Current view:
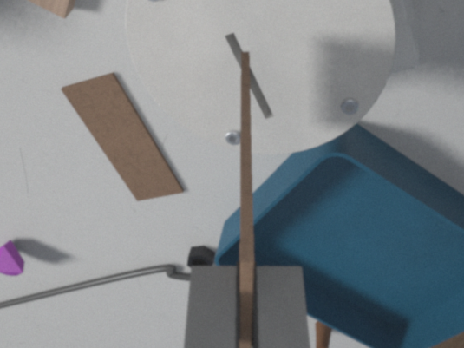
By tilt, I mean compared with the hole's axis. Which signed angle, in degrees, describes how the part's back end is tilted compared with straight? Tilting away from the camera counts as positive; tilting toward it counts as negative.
-7°

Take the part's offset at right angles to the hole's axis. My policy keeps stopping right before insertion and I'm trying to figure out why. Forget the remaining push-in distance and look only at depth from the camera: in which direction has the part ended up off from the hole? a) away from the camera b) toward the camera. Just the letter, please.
b

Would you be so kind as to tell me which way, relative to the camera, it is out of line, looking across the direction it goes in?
Toward the camera

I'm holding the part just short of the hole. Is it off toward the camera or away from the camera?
It's off toward the camera.

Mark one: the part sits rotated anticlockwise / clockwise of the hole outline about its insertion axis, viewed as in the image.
clockwise

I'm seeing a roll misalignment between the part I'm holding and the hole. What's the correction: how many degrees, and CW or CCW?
25° CCW

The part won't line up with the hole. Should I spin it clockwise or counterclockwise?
Spin it 25° counterclockwise.

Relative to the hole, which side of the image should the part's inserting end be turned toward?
Right

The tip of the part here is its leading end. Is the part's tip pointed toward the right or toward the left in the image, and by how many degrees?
Toward the left, 8°
